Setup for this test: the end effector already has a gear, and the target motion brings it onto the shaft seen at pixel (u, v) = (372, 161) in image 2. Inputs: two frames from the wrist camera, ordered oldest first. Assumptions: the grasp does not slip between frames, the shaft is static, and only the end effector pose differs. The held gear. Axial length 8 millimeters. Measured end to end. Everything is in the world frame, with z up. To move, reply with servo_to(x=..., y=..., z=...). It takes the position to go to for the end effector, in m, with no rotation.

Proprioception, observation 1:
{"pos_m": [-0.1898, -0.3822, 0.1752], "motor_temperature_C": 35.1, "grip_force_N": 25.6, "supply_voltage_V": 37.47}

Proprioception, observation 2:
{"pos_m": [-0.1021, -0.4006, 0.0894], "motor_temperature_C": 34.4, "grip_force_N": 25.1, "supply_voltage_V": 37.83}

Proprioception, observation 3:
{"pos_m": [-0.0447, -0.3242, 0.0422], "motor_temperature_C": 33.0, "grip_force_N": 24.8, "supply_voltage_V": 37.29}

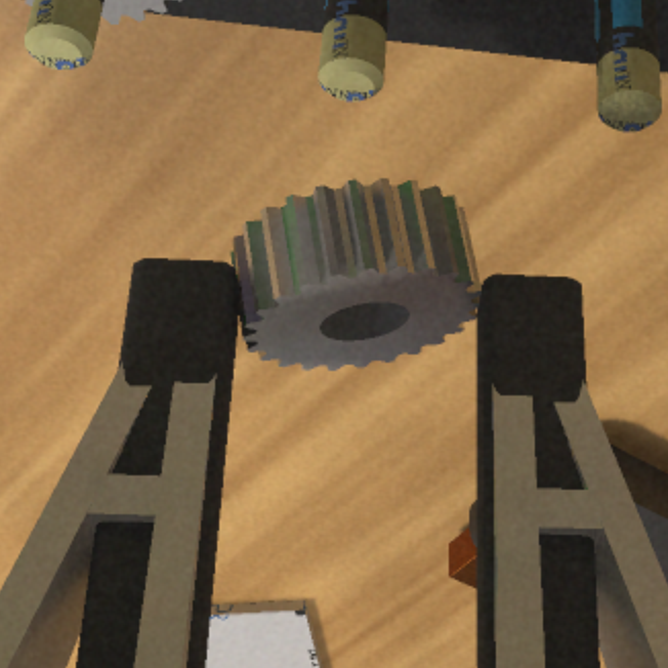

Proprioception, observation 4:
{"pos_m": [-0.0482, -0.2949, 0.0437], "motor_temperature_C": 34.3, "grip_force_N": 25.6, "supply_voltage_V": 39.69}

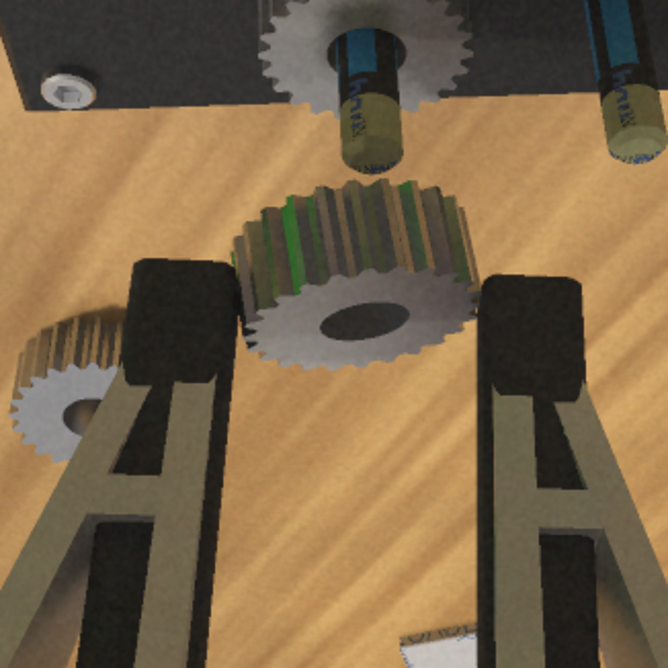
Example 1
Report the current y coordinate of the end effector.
-0.2949

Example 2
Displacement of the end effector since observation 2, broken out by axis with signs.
[0.0539, 0.1057, -0.0457]
